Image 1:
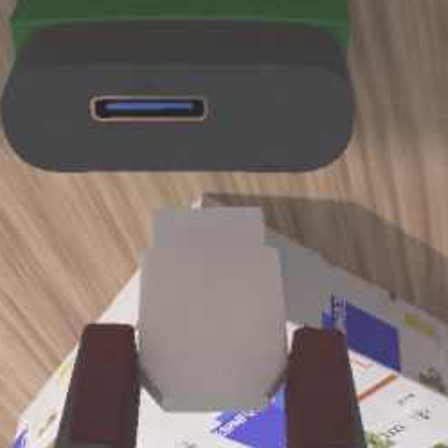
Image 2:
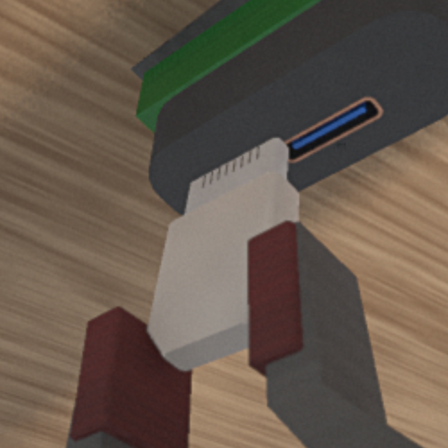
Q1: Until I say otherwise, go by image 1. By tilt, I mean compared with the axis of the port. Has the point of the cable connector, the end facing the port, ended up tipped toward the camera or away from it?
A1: Toward the camera

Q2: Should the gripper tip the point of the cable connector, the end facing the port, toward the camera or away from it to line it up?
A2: Away from it

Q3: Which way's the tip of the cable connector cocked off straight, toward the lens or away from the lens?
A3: Toward

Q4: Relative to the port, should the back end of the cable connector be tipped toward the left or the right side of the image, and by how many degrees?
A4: Toward the left side, 2 degrees

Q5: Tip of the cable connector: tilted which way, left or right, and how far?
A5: 2° to the left

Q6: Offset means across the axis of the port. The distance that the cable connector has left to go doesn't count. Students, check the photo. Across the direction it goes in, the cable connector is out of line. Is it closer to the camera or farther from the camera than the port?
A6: Farther

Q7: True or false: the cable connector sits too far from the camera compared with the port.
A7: True

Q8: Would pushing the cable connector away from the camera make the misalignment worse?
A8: Yes

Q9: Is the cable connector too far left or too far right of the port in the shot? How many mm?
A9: Right, 12.9 mm
